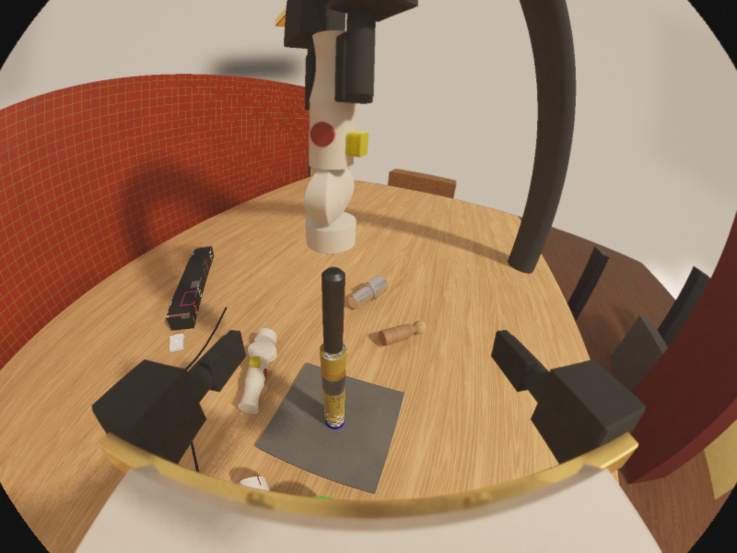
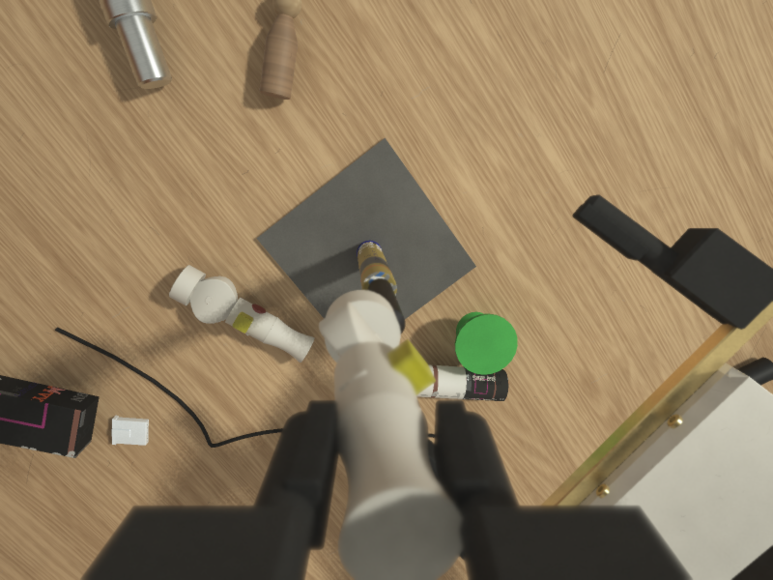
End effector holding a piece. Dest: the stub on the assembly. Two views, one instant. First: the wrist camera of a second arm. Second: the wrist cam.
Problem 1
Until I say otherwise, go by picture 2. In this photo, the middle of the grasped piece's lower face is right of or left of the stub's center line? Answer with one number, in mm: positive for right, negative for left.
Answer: -9

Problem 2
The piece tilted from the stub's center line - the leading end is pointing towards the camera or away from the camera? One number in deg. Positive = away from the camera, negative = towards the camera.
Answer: -3

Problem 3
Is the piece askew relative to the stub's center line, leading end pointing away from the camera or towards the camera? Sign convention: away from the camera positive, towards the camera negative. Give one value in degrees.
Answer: -3

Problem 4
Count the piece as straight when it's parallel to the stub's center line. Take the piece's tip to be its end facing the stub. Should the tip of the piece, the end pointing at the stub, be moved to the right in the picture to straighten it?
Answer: Yes

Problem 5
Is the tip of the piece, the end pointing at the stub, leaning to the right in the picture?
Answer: No

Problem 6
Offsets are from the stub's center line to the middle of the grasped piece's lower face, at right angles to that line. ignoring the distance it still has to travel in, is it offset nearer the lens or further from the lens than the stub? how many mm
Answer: nearer the lens, 6 mm

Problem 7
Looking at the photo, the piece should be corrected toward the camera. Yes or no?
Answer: No

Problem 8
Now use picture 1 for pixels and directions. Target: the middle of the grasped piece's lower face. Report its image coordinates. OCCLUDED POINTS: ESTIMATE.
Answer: (330, 241)

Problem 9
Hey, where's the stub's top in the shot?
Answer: (333, 270)

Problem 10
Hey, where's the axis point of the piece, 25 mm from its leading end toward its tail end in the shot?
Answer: (330, 188)

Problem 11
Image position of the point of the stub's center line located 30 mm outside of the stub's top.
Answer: (335, 204)

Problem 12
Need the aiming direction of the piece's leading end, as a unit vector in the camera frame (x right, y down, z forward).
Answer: [-0.07, 0.80, 0.59]

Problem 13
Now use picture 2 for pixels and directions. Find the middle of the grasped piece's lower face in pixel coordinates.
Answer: (360, 323)

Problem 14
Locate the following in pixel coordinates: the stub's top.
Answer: (390, 326)

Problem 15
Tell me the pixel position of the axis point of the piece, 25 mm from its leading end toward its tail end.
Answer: (366, 357)

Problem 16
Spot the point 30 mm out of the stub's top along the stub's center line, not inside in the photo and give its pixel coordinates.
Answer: (400, 360)

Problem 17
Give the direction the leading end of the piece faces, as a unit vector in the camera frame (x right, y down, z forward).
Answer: [-0.12, -0.29, 0.95]

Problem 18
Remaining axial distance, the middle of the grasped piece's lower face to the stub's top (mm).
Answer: 9 mm

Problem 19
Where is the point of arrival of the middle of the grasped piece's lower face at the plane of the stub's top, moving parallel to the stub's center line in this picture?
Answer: (359, 315)

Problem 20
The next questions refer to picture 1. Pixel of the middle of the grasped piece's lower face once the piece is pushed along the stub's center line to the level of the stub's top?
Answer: (330, 258)
